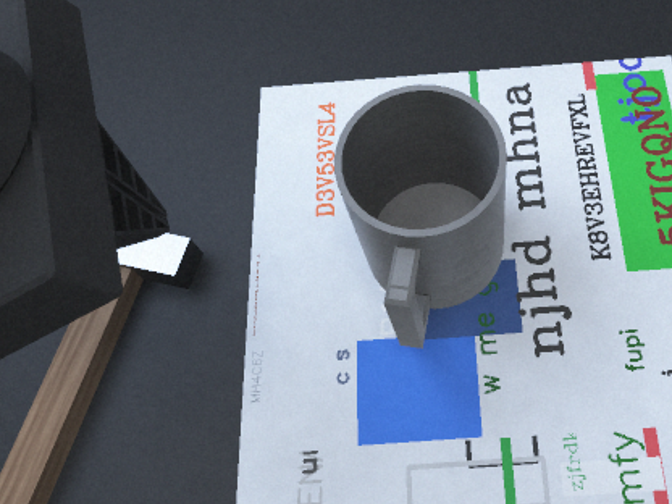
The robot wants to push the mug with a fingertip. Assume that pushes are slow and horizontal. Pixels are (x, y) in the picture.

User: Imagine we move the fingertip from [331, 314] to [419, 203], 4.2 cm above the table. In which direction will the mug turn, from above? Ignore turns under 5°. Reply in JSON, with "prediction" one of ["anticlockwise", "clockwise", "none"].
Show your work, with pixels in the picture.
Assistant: In the picture, it goes mostly up.
The center of mass is at [427, 220].
The push's line passes left of the center of mass.
Pushing up, left of the center of mass, turns it clockwise.
Answer: {"prediction": "clockwise"}
